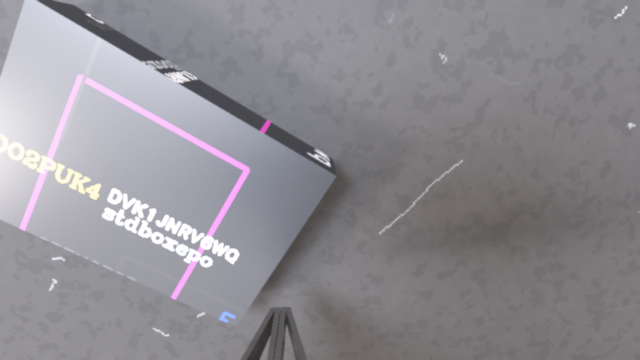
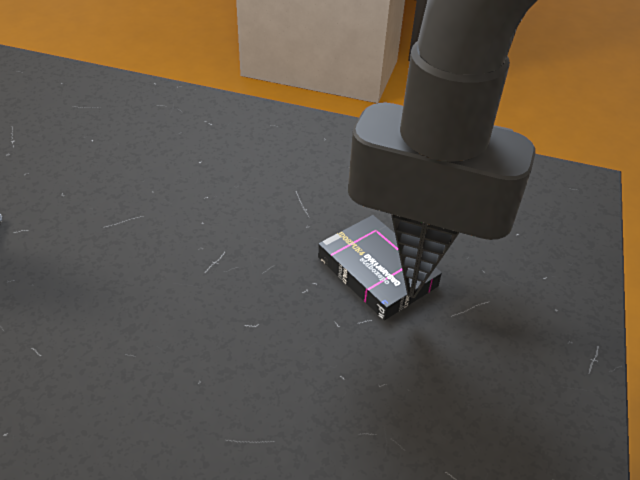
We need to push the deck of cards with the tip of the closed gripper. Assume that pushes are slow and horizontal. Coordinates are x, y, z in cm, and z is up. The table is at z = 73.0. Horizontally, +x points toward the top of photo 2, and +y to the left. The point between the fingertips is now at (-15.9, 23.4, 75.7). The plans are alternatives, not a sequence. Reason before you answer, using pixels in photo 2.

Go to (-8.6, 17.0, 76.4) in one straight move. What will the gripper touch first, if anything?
Path of the gripper's tip: (411, 294) to (475, 228)
Height above the table: 2.7 cm to 3.4 cm
Nothing is in the way.
Answer: Nothing

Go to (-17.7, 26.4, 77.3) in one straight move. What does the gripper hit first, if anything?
Path of the gripper's tip: (411, 294) to (378, 298)
Height above the table: 2.7 cm to 4.3 cm
Nothing is in the way.
Answer: Nothing

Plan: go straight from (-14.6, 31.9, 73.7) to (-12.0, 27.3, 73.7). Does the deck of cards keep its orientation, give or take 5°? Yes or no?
Center of mass: (378, 264)
Path: (308, 295) to (360, 274)
Looking along the push, its line passes 0.1 cm right of the center of mass.
That leaves almost no lever to turn it.
Answer: Yes
